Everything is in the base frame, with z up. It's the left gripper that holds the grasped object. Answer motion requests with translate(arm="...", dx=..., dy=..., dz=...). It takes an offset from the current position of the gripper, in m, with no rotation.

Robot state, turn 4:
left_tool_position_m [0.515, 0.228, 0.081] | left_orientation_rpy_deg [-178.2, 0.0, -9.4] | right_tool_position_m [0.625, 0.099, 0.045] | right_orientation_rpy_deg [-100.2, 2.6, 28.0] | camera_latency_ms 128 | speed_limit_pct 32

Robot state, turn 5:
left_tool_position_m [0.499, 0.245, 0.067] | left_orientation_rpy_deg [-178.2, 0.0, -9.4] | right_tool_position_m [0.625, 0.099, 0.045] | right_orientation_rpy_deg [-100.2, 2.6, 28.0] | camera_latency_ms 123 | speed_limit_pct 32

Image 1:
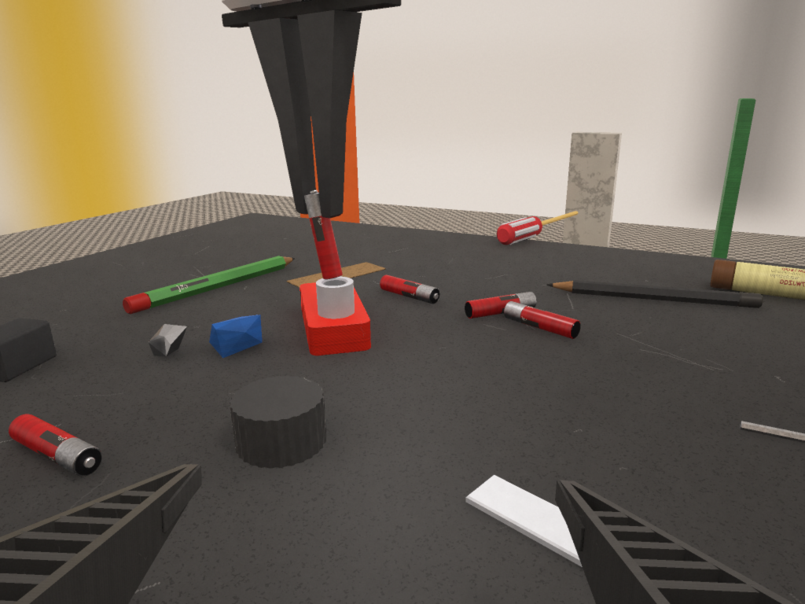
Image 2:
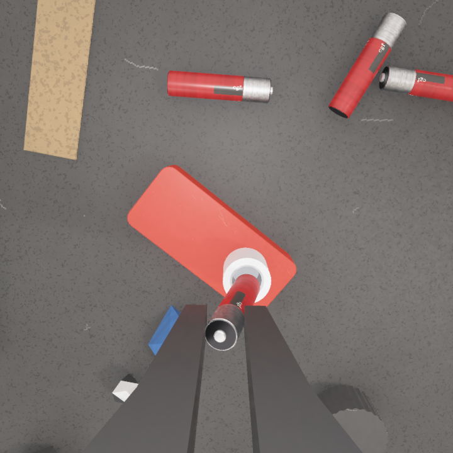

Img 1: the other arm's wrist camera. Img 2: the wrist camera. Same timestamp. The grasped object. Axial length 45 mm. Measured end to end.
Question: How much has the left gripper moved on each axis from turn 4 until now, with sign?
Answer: [-0.016, 0.017, -0.014]

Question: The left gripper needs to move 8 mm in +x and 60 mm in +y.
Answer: translate(arm="left", dx=0.008, dy=0.060, dz=0.000)
